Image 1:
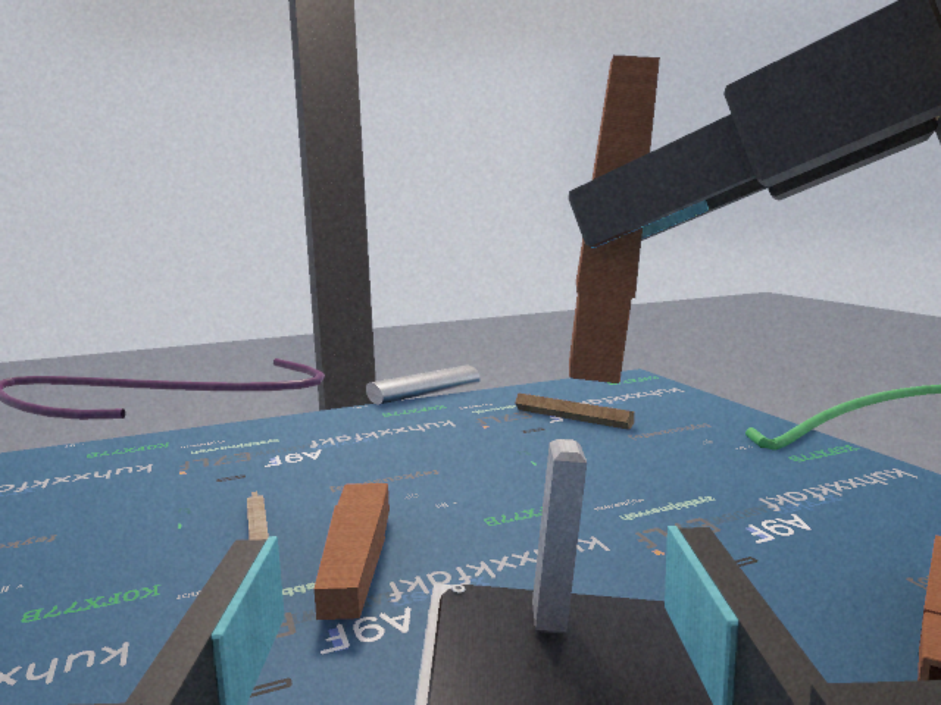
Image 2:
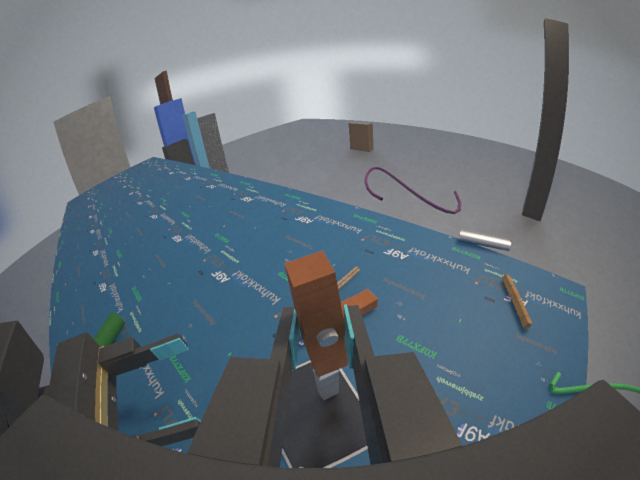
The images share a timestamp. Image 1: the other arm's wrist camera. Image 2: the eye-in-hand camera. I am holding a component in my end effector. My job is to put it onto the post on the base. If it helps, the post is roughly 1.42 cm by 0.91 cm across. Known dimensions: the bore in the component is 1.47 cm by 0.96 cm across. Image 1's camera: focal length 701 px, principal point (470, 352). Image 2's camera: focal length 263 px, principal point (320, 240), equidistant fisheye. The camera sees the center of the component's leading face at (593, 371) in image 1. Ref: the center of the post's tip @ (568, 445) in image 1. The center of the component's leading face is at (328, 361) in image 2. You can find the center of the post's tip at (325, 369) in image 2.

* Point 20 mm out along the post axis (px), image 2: (324, 357)
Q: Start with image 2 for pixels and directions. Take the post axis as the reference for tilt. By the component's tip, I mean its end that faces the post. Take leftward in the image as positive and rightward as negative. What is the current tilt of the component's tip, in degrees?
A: -3°
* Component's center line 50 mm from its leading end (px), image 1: (617, 185)
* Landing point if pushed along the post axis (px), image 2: (329, 374)
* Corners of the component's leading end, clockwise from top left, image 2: (309, 357), (339, 346), (348, 365), (317, 377)
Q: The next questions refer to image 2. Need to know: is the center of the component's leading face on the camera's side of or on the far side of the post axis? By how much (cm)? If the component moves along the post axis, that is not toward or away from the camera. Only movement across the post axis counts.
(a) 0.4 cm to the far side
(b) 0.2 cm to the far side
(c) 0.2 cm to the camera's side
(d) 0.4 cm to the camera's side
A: d
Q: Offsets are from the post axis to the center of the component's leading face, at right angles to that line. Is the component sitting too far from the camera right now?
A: No
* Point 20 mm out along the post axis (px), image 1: (576, 376)
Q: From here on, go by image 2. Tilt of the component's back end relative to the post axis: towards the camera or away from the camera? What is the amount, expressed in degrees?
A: Towards, 1 deg
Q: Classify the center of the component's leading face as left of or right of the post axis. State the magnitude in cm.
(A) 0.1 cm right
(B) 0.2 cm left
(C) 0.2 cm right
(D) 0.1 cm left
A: C
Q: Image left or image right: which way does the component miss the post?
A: Image right
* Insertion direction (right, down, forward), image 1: [-0.08, 0.97, 0.21]
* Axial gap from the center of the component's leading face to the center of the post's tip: 2.2 cm
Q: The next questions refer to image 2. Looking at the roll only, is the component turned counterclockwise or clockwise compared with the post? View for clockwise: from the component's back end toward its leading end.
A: Clockwise
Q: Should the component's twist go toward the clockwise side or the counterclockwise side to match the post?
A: counterclockwise
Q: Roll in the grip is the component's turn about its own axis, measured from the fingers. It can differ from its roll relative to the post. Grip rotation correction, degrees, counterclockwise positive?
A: -20°
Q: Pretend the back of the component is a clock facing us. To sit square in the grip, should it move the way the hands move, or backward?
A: It should move the way the hands move, 20°.
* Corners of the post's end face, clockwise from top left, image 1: (557, 438), (575, 440), (579, 452), (561, 451)
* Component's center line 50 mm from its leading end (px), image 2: (319, 316)
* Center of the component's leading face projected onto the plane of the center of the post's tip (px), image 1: (584, 446)
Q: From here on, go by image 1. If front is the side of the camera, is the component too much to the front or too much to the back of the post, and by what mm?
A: Too much to the back, 1 mm.
